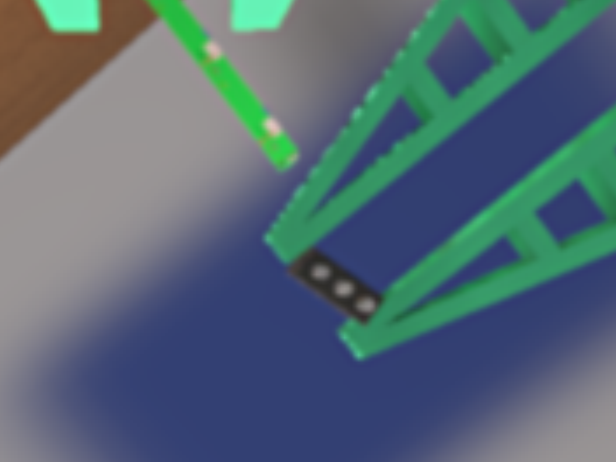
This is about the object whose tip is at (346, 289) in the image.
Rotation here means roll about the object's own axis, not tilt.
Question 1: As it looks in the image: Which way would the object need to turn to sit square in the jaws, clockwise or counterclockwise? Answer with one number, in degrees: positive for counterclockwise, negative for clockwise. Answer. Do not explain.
-16.1
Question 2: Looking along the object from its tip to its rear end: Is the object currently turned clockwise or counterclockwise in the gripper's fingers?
counterclockwise
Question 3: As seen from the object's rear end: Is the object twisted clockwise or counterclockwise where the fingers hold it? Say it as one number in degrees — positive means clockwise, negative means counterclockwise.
16.1
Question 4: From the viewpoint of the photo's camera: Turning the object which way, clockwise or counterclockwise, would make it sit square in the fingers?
clockwise
